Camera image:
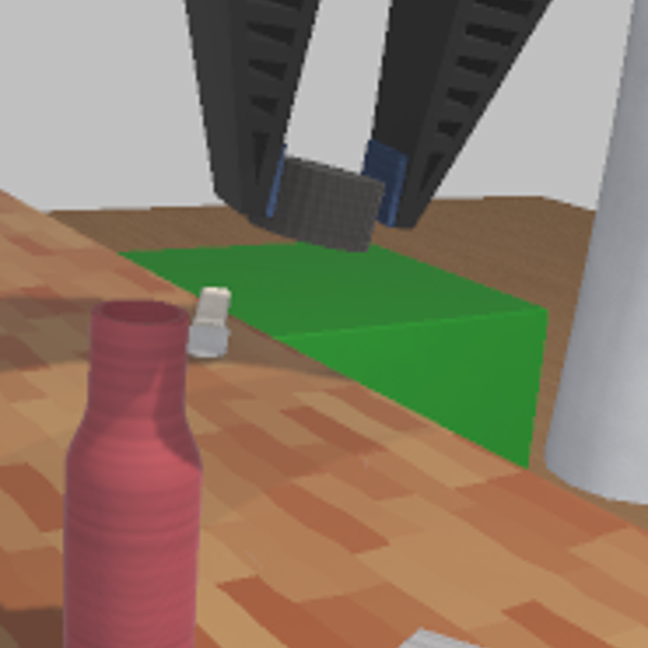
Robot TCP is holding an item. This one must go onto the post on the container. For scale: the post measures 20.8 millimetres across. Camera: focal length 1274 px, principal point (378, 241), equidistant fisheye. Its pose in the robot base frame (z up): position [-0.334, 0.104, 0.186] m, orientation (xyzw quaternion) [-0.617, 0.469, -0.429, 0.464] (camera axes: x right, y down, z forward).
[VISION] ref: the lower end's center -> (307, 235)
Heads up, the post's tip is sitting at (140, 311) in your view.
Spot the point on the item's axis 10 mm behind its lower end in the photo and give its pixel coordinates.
(319, 187)
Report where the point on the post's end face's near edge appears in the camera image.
(136, 324)
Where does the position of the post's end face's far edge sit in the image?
(143, 299)
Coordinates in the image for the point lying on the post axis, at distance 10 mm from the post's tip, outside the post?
(142, 264)
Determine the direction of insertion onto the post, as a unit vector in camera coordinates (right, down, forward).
[-0.09, 0.98, 0.20]
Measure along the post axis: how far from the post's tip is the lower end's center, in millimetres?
20 mm
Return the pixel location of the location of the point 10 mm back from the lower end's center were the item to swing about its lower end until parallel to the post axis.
(311, 186)
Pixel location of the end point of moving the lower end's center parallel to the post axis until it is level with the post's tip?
(299, 331)
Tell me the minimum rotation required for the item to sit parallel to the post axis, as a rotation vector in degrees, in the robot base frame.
[-8, -7, 0]
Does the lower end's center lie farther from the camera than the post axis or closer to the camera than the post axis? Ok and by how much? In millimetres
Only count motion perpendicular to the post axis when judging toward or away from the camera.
Unclear from this view: somewhere between 14 mm closer and 2 mm closer. I'd look again from closer, or from another side.
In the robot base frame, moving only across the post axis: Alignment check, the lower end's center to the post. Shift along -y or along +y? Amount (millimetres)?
34 mm +y
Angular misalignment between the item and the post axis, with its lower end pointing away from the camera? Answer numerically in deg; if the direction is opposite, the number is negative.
-4
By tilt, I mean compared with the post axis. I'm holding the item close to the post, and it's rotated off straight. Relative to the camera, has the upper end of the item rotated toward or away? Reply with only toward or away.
away
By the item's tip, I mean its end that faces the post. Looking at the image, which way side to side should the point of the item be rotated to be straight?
Right
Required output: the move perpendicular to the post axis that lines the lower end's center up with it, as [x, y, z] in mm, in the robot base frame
[-3.2, 33.6, 0.0]
